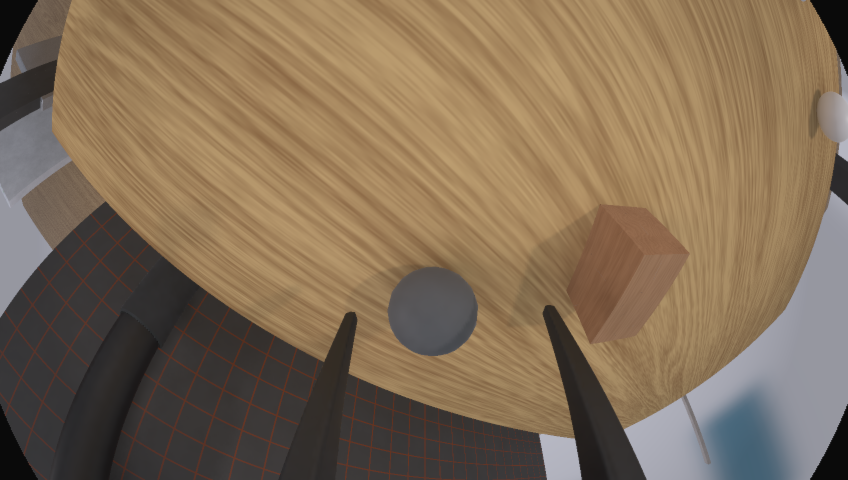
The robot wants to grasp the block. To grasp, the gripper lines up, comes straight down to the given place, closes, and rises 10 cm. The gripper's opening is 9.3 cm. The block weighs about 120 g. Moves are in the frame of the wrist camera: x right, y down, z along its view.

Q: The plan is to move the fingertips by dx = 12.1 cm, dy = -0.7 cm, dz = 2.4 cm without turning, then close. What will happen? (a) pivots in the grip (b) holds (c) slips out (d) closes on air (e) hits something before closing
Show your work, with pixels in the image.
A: Open fingertips: [567, 289] and [667, 277]
Their height above the table: 3.5 cm
Way in: clear.
The fingers overlap it by 1.9 cm from their tips.
Width at the pads: 4.4 cm
Once gripped, the pads press on it head-on.
Weight: about 120 g
Center of mass: [622, 275], 0.1 cm horizontally from the middle of where it's gripped
The pads can hold that.
Answer: b
